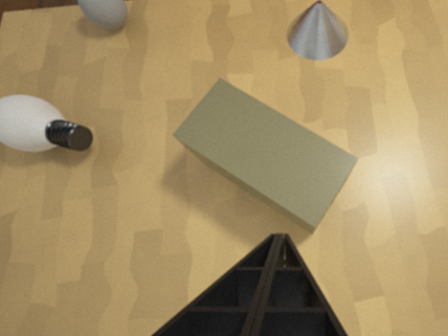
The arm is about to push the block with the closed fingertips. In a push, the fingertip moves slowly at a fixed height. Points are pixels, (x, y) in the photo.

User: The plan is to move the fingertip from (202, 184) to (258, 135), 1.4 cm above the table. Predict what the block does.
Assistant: It slides, and turns clockwise by about 40° (seen from above).
